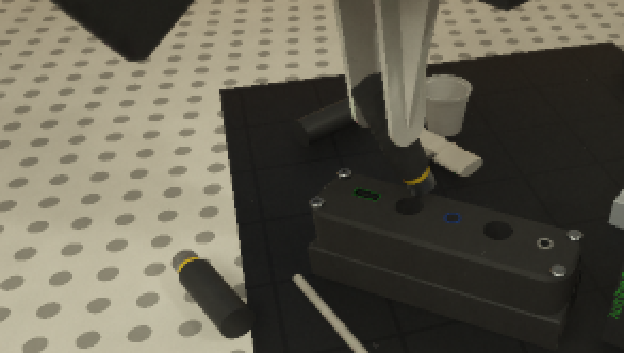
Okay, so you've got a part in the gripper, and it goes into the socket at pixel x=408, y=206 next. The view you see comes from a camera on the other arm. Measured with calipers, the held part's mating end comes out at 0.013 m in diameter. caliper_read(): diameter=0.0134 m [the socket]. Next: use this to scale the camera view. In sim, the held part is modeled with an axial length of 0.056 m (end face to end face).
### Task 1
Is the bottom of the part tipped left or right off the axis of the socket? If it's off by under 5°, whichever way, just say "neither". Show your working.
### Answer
Bottom at (422, 186)
50 mm back along its center line: (375, 97)
If it were straight, that would be at (419, 84)
The difference has a component of 44.5 px left
At about 2.47 px/mm, that's 44.5 / 2.47 = 18.0 mm
Its back end leans asin(18.0 / 50) = 21° that way, so its bottom points right
Answer: right
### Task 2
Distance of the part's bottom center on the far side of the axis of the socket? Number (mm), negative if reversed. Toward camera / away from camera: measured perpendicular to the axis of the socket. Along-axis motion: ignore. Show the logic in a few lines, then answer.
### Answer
Bottom at (422, 186), socket at (408, 206)
Gap along the axis ≈ 4.8 mm
Pushed straight in, it lands at (423, 195)
Its miss has a component of 10.3 px farther from the camera
Scale that way ≈ 1.29 px/mm
Offset = 10.3 / 1.29 = 8.0 mm
Answer: 8.0
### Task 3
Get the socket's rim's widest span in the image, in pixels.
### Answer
29
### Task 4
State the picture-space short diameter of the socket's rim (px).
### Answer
17
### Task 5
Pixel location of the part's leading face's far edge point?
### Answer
(422, 178)
